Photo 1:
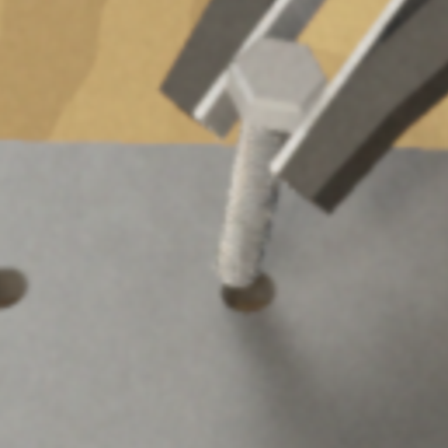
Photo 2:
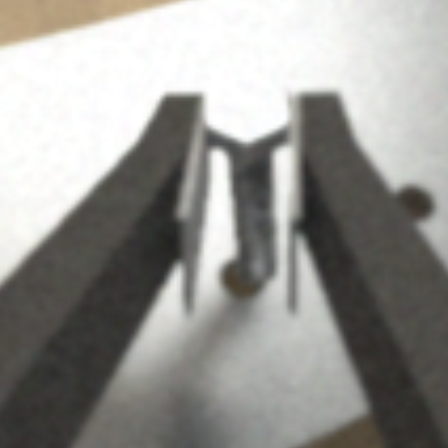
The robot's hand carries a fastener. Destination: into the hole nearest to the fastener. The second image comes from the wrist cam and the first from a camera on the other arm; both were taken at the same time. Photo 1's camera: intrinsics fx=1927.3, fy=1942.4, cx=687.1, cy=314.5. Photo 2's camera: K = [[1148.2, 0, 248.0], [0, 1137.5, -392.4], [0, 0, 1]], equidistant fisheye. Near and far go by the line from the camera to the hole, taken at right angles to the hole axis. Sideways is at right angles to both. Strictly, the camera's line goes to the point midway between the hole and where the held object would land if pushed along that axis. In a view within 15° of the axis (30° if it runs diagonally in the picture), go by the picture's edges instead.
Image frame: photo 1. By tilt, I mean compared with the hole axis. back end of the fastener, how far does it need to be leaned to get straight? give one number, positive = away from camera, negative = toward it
+11.5°

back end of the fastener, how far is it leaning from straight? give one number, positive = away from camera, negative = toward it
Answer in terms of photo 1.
-11.5°

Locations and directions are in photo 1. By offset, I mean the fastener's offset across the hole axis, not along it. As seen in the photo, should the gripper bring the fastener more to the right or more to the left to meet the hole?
It should bring it more to the right.

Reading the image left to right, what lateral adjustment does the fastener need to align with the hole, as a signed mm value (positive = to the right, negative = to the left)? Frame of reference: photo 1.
+1.3 mm

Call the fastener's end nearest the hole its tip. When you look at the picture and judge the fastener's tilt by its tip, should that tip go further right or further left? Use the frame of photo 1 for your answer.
The tip should go further right.

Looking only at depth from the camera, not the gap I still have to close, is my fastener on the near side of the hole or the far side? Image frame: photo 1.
It's on the far side.

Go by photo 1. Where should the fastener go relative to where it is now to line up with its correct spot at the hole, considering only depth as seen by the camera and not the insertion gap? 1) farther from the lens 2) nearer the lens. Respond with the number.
2
